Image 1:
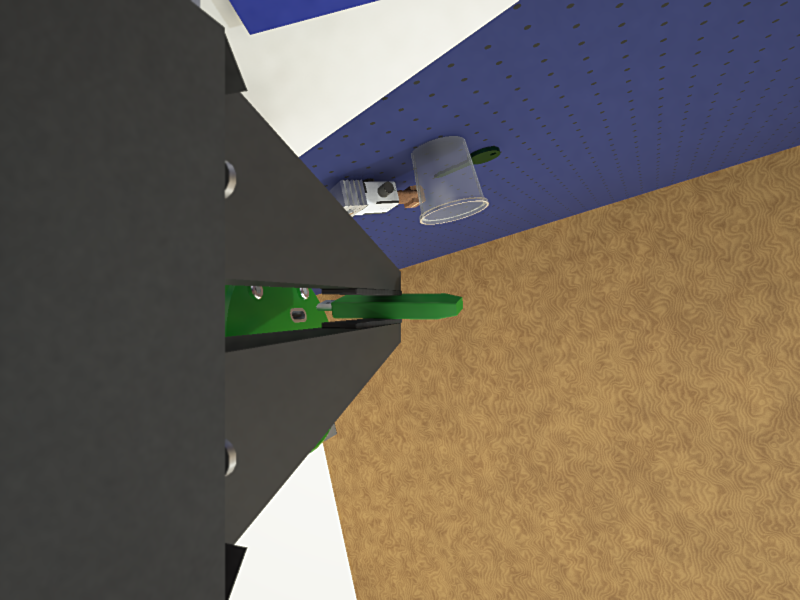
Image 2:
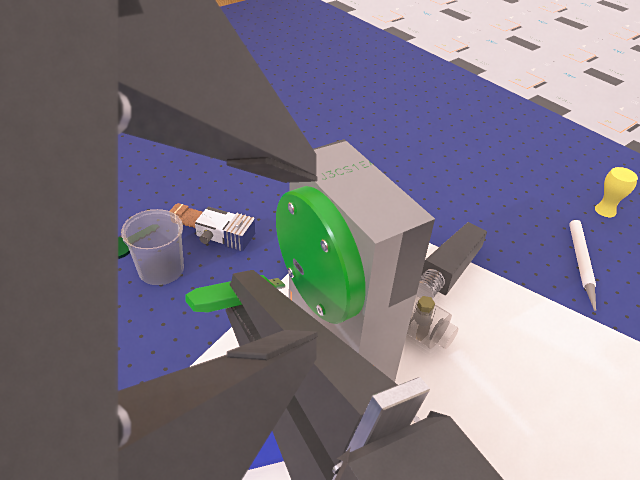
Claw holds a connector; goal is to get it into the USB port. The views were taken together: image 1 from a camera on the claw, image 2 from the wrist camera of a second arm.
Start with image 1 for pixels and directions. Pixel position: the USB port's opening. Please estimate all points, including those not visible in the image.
(298, 315)
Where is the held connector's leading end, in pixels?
(321, 305)
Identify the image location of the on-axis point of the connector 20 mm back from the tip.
(375, 305)
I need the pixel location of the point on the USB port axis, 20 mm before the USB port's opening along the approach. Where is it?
(347, 302)
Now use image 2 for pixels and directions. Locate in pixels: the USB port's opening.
(298, 266)
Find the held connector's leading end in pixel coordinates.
(281, 282)
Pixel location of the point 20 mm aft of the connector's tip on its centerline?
(245, 290)
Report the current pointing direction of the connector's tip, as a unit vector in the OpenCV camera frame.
[0.82, -0.15, 0.55]
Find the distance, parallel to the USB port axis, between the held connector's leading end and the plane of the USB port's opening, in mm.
13 mm
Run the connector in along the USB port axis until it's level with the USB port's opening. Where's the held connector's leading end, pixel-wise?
(303, 273)
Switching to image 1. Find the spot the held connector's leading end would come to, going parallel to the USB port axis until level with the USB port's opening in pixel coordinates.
(290, 314)
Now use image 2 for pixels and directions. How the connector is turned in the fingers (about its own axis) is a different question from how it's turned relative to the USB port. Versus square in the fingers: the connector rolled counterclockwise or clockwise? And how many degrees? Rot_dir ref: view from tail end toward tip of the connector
13° counterclockwise
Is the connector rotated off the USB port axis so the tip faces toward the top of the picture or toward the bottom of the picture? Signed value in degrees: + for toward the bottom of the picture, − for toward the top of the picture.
9
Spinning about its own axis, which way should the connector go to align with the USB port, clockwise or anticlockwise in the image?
It should go clockwise.
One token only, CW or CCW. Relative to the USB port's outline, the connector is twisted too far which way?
CCW
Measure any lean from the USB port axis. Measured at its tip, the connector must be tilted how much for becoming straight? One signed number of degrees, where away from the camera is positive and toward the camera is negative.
-11°
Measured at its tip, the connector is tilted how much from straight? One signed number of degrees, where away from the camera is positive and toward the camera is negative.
+11°
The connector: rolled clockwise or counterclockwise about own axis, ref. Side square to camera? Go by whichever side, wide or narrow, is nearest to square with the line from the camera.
Clockwise
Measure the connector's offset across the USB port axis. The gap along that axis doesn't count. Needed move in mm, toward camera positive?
-3 mm
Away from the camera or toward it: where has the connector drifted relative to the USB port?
Toward it
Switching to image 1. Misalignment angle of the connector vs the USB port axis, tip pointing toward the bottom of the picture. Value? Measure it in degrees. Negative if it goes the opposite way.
-14
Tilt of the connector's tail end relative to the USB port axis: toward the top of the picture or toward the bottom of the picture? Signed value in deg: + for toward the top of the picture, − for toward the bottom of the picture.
-14
